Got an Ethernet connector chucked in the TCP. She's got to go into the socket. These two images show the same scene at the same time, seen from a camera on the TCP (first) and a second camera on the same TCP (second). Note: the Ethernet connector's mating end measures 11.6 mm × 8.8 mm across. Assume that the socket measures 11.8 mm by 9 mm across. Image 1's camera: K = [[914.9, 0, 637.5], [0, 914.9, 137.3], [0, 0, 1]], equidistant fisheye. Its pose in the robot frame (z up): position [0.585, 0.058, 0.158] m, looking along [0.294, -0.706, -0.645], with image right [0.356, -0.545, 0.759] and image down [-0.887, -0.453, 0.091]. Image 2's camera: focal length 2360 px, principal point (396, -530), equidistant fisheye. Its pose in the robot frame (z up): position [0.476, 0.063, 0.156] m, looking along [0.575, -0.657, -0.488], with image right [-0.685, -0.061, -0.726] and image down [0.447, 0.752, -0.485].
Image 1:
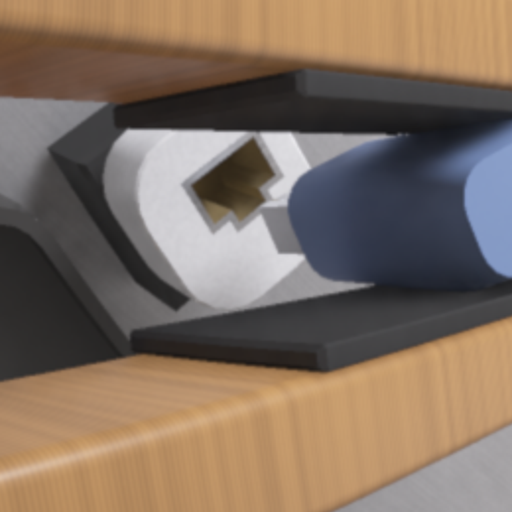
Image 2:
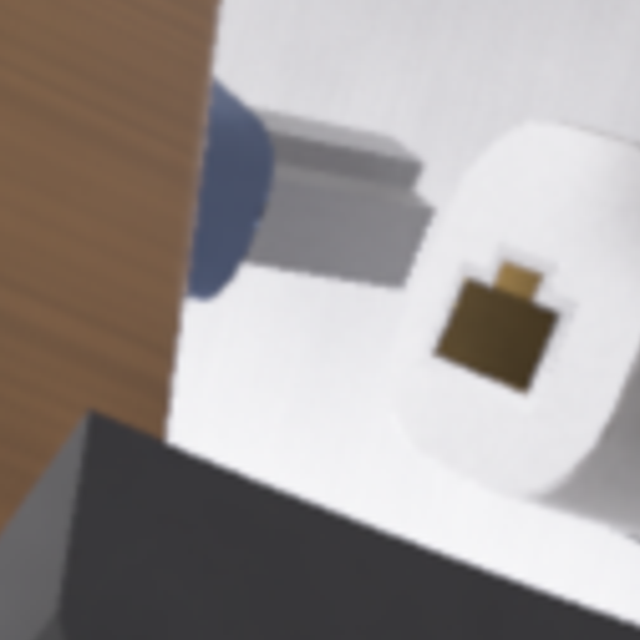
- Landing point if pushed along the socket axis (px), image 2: (502, 265)
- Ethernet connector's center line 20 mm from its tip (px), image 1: (376, 208)
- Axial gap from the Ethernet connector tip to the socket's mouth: 12.1 mm
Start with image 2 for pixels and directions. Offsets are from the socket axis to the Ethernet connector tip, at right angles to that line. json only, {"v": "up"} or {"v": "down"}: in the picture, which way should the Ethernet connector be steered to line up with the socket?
{"v": "down"}
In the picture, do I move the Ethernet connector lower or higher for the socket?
Move it lower in the picture.
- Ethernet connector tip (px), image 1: (302, 212)
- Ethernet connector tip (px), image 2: (384, 217)
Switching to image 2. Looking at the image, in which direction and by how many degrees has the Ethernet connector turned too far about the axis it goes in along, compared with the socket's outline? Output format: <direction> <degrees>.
clockwise 12
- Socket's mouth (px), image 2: (495, 334)
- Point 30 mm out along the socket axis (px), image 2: (179, 211)
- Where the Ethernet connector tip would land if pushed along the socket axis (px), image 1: (263, 198)
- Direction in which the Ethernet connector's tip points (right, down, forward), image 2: [0.81, 0.32, 0.49]
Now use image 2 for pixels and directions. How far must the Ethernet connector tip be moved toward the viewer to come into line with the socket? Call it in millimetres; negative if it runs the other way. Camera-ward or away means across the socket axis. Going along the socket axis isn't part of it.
2.4
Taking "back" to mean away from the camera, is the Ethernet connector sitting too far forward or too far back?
too far back
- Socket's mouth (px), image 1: (233, 180)
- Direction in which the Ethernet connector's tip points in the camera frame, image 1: [-0.72, 0.09, 0.69]
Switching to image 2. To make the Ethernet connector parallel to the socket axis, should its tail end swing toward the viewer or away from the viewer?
Toward
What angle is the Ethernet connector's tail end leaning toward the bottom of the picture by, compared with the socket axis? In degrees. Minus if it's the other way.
10
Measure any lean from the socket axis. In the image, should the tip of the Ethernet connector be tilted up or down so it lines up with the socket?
down
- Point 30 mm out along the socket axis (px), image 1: (340, 213)
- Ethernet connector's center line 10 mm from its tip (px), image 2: (267, 195)
